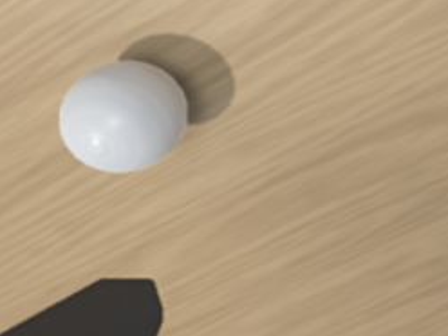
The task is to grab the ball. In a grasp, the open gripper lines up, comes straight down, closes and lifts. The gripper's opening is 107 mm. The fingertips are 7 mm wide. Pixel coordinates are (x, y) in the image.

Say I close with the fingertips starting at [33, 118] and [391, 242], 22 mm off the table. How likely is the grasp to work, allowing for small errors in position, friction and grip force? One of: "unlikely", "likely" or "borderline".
unlikely
